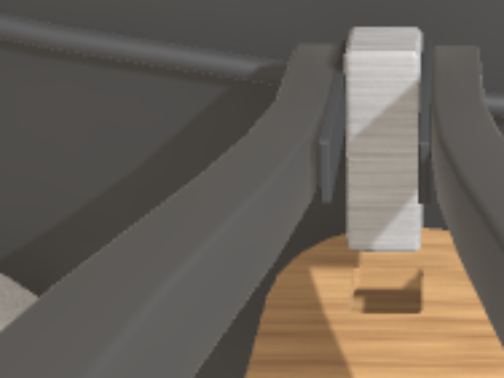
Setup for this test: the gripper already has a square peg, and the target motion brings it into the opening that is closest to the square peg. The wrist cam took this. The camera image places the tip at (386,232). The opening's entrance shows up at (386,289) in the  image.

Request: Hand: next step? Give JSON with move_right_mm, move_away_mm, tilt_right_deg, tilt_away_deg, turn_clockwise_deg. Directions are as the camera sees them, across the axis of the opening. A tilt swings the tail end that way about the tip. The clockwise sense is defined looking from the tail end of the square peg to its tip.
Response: {"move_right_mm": 0.0, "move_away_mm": 0.0, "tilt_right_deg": 0, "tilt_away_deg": 0, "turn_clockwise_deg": 0}

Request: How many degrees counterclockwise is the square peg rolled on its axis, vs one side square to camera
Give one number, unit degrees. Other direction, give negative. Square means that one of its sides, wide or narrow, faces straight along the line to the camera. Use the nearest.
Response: -3

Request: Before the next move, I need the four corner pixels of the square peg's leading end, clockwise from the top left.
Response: (357,215), (417,215), (416,251), (352,251)

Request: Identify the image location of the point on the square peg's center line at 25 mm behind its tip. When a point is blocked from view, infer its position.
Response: (384,56)

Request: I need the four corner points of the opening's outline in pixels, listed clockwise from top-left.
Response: (353,267), (423,267), (421,314), (347,313)

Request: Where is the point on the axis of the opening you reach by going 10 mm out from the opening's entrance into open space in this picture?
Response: (385,222)

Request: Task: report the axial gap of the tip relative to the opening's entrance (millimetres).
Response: 8.4 mm

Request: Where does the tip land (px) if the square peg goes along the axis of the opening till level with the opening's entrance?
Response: (386,289)

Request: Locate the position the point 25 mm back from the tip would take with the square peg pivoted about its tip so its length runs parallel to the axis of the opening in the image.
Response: (384,56)
